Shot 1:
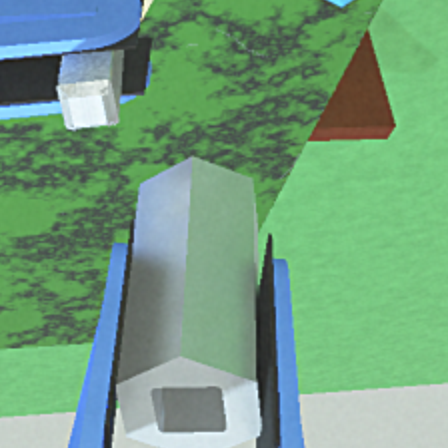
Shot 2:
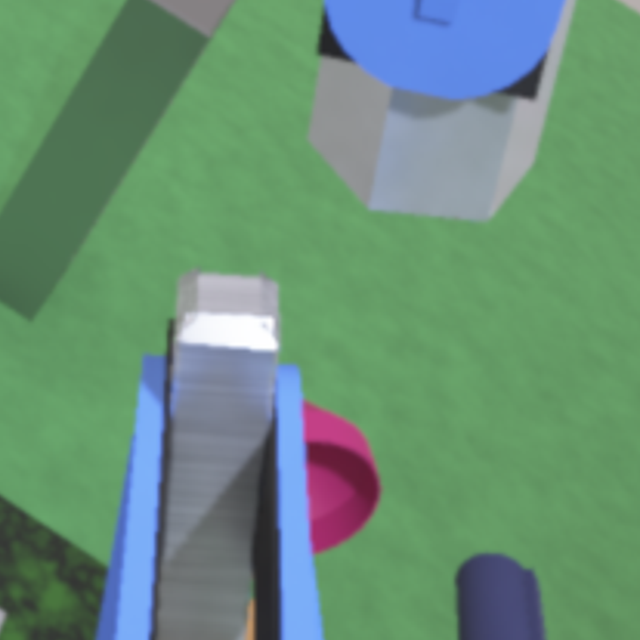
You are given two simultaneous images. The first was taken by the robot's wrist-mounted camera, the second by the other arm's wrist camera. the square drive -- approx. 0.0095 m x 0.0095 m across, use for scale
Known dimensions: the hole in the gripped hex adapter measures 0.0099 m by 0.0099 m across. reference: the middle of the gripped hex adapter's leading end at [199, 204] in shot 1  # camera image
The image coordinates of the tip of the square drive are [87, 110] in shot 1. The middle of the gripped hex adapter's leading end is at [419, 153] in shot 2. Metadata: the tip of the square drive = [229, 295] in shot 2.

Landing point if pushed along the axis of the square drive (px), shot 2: [412, 199]

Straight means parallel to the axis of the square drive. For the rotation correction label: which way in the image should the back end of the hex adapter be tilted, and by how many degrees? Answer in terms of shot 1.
Right, 3.3°

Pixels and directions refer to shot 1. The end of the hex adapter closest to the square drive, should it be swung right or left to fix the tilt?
It should be swung left.
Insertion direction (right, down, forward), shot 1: [0.01, -0.49, 0.87]

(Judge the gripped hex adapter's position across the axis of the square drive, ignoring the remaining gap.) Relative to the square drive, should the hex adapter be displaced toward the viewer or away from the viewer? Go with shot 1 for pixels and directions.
Toward the viewer

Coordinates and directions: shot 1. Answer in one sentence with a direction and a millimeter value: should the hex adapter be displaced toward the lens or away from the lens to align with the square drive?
It should be displaced 15 mm toward the lens.
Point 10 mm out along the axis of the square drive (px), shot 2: [237, 207]
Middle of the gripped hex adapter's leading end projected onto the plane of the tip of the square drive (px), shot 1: [198, 183]
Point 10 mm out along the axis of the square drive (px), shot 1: [83, 146]

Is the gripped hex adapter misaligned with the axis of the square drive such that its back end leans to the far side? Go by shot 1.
Yes

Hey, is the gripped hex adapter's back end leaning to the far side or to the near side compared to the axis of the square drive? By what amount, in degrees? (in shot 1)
2.2 deg to the far side
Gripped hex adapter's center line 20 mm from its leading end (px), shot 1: [195, 291]
